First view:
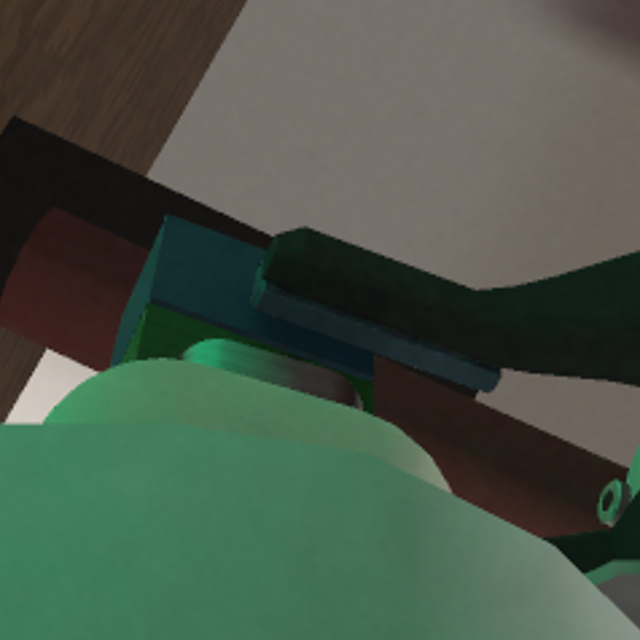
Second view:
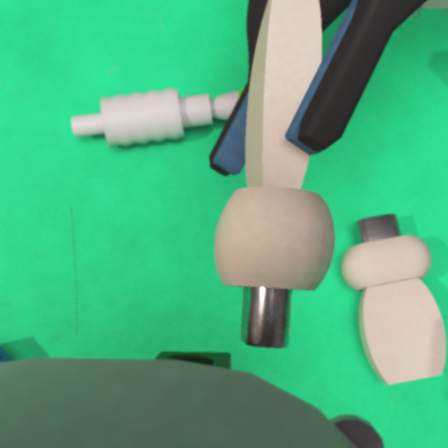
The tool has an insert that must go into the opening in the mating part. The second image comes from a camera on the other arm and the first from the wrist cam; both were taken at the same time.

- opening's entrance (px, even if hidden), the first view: (225,473)
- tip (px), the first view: (268,388)
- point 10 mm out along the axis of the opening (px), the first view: (214,564)
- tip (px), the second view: (263,343)
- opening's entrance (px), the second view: (188,362)
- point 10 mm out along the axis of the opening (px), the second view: (188,298)
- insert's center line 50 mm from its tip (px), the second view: (283,23)
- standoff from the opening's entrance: 3.1 mm
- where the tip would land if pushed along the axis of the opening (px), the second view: (263,363)
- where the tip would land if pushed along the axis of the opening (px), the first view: (271,363)
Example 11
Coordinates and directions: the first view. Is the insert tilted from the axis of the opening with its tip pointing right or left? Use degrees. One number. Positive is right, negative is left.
3.3
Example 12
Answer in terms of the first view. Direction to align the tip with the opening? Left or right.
left
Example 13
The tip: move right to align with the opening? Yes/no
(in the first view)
no
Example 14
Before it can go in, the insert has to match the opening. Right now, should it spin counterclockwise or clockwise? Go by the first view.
clockwise
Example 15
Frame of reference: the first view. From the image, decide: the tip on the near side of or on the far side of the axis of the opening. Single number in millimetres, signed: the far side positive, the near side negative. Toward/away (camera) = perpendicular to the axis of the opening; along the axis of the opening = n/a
-11.3
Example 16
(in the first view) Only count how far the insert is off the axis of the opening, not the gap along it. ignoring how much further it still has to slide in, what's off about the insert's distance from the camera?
it's too close
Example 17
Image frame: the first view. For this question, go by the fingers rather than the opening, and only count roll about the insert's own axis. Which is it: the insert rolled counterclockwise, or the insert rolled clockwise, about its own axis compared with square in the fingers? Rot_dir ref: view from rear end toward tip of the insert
clockwise
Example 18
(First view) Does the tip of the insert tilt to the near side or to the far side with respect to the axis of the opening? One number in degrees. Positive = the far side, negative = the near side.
4.2
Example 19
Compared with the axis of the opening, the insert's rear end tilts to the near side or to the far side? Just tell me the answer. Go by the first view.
near side
